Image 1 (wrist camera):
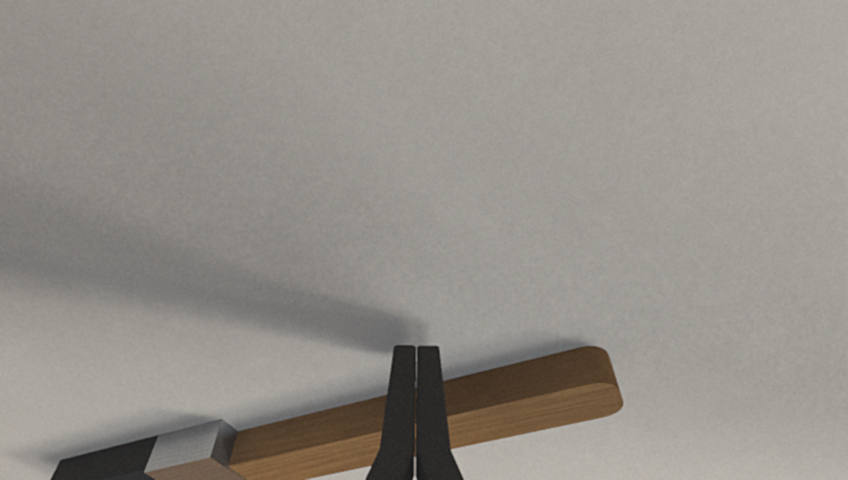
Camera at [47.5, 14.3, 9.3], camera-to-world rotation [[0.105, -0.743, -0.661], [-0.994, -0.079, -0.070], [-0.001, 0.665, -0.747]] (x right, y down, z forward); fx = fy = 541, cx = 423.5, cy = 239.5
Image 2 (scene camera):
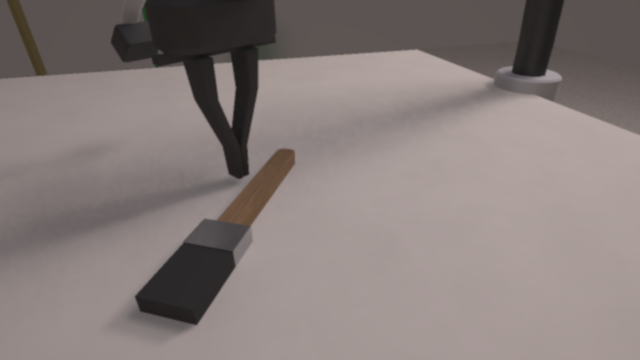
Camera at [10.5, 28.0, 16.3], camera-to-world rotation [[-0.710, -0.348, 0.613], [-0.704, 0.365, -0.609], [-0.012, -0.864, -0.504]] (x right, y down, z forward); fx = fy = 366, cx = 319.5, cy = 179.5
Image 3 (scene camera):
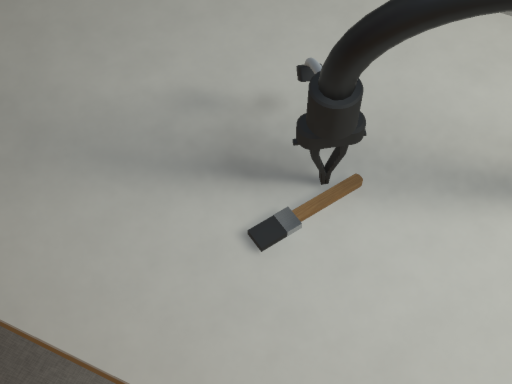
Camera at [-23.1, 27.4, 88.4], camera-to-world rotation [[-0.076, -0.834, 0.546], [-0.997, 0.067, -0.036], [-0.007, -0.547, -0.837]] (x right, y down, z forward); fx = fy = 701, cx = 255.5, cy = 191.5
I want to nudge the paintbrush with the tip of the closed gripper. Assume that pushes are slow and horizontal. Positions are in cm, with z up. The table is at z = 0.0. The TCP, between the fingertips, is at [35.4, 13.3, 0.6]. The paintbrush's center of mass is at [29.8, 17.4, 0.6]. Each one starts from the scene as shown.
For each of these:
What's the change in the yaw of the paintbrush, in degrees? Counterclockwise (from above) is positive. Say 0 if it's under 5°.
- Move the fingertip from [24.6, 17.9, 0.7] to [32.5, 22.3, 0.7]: -38
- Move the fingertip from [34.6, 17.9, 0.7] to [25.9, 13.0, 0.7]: -44
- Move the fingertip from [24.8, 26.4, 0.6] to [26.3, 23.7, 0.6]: 0
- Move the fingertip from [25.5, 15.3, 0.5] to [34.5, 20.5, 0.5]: -24
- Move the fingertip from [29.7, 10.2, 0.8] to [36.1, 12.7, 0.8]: 24
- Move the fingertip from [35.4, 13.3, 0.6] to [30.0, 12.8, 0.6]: -23
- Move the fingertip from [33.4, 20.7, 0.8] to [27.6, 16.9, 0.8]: 24
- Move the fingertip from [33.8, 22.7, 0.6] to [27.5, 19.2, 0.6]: 20
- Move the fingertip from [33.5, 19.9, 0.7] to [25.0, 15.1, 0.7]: 26
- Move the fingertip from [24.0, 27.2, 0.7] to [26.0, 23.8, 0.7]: 0
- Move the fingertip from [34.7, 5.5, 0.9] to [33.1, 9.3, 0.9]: 0
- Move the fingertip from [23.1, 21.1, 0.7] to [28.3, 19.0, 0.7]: -11
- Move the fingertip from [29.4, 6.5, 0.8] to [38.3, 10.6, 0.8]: 24
